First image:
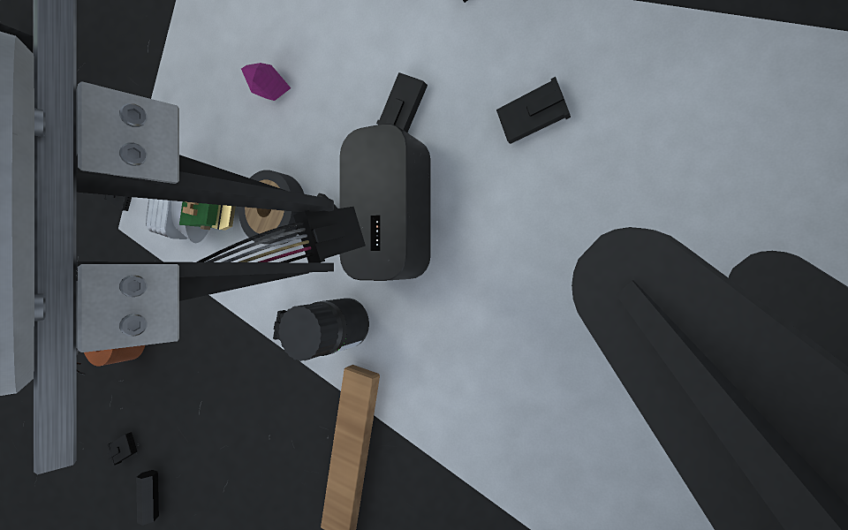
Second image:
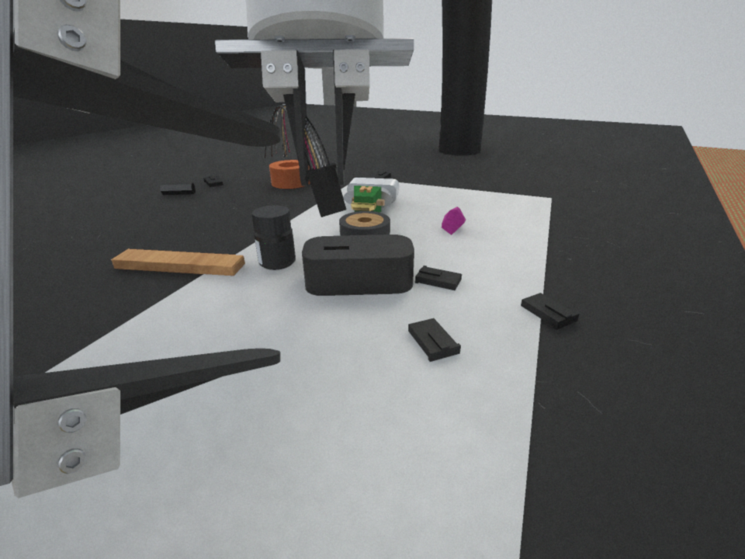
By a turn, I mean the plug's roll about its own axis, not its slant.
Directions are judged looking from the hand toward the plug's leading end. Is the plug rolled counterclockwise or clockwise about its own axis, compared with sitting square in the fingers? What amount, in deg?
counterclockwise, 12°

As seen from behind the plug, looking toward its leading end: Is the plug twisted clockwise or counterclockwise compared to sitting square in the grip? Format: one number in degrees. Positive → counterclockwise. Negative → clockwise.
12

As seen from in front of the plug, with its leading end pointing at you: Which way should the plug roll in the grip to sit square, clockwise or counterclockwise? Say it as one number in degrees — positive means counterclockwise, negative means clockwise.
12

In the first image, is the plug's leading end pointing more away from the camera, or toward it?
away

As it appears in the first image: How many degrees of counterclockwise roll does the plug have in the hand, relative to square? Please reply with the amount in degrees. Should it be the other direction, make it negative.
12
